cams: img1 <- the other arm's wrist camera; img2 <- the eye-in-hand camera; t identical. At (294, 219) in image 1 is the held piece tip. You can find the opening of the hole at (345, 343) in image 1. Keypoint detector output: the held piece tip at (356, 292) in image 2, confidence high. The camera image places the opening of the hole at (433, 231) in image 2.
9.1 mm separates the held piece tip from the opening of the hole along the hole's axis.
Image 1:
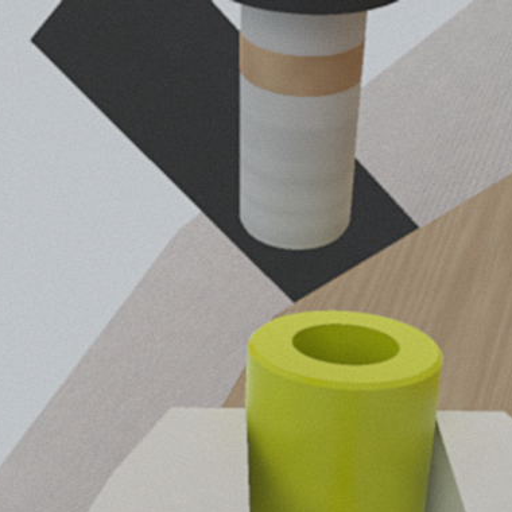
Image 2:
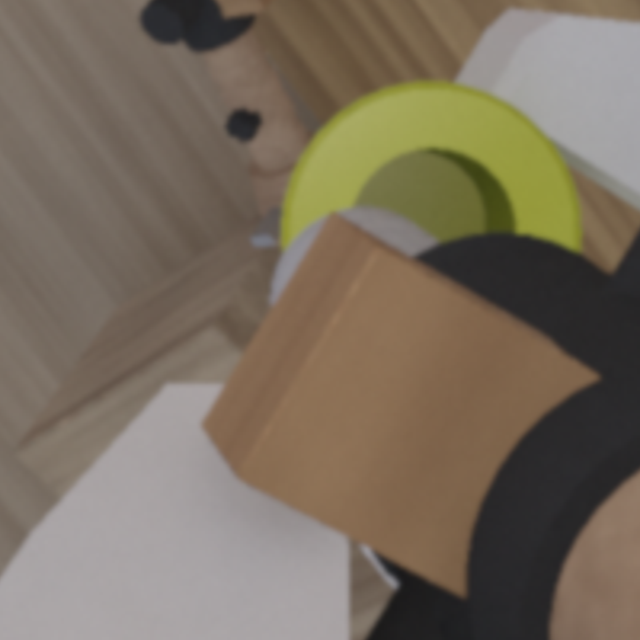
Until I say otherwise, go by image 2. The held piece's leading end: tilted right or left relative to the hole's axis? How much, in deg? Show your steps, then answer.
Leading end at (356, 292)
30 mm back along its center line: (601, 508)
If it were straight, that would be at (382, 342)
The difference has a component of 223.1 px right
At about 30.32 px/mm, that's 223.1 / 30.32 = 7.4 mm
Its tail end leans asin(7.4 / 30) = 14° that way, so its leading end points left
=> left, 14 degrees
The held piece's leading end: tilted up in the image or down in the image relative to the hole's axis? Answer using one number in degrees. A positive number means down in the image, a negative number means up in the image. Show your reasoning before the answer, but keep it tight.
Leading end at (356, 292)
30 mm back along its center line: (601, 508)
If it were straight, that would be at (382, 342)
The difference has a component of 173.2 px down in the image
At about 30.45 px/mm, that's 173.2 / 30.45 = 5.7 mm
Its tail end leans asin(5.7 / 30) = 11° that way, so its leading end points up in the image
=> -11
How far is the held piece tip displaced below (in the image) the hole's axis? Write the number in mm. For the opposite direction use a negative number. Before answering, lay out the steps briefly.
Leading end at (356, 292), hole at (433, 231)
Gap along the axis ≈ 9.1 mm
Pushed straight in, it lands at (351, 282)
Its miss has a component of 50.5 px down in the image
Scale that way ≈ 20.12 px/mm
Offset = 50.5 / 20.12 = 2.5 mm
=> 2.5
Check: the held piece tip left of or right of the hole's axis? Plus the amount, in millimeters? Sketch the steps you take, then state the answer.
Leading end at (356, 292), hole at (433, 231)
Gap along the axis ≈ 9.1 mm
Pushed straight in, it lands at (351, 282)
Its miss has a component of 82.0 px left
Scale that way ≈ 20.13 px/mm
Offset = 82.0 / 20.13 = 4.1 mm
=> left, 4.1 mm
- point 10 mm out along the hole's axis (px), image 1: (355, 217)
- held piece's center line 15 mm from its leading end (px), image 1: (303, 25)
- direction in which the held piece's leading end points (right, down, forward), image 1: [-0.05, 0.77, 0.63]
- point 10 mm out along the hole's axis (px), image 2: (446, 237)
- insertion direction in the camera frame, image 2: [-0.10, 0.00, 0.99]
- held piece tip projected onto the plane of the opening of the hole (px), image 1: (288, 331)
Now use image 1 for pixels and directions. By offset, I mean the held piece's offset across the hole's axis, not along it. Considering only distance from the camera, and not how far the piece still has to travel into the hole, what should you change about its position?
Move it closer to the camera
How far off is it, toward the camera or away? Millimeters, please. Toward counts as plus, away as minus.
-1.7 mm
